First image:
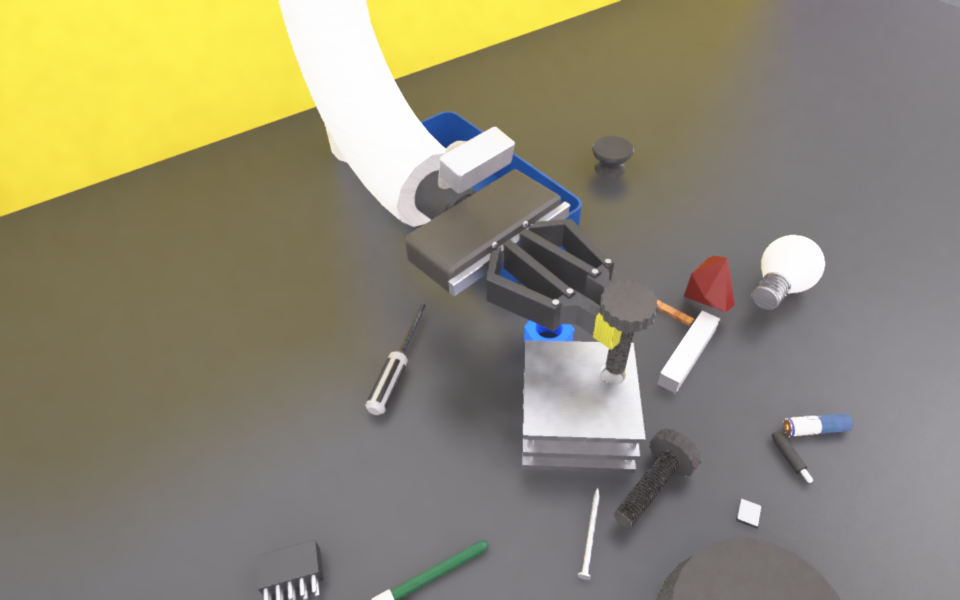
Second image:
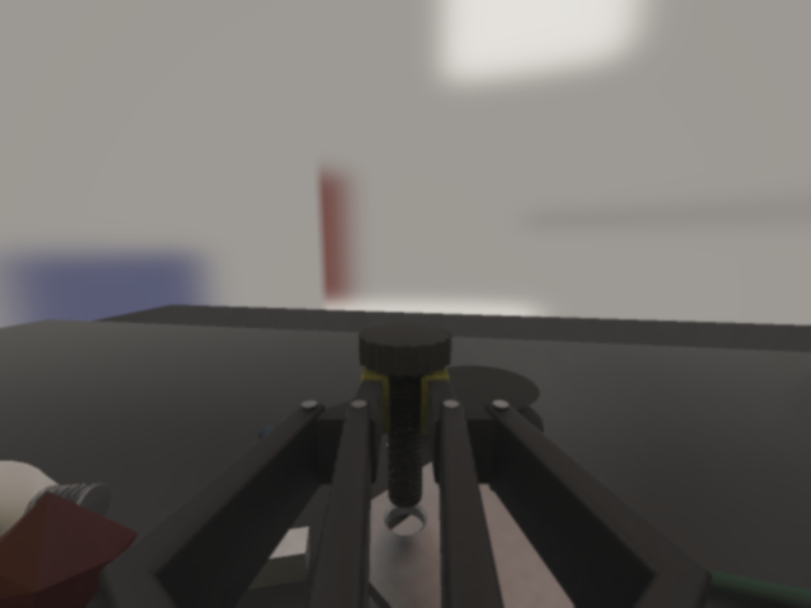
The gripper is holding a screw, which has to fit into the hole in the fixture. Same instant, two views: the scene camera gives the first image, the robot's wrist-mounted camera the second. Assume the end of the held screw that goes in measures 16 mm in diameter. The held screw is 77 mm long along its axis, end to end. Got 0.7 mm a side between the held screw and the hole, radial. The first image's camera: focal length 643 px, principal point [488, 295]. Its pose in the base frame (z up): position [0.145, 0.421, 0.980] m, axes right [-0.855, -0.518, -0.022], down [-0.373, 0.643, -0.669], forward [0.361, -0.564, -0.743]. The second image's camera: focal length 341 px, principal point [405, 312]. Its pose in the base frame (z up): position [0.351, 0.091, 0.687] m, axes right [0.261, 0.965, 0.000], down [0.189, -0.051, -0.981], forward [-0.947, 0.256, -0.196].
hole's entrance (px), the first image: [612, 373]
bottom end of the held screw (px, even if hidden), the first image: [615, 366]
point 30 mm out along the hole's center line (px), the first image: [617, 350]
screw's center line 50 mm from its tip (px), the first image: [624, 325]
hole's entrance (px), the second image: [405, 516]
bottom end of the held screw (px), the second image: [405, 496]
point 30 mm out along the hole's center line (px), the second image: [405, 458]
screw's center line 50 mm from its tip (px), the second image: [405, 394]
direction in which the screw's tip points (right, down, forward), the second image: [0.00, 0.98, 0.20]
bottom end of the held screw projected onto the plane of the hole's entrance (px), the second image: [405, 515]
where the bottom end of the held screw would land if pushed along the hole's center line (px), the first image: [613, 374]
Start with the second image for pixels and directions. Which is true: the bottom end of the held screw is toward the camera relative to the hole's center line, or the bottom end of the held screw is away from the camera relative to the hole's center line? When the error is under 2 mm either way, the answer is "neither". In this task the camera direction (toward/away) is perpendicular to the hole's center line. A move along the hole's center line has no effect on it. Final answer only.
neither
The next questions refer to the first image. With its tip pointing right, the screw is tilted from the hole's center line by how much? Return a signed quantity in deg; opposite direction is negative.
0
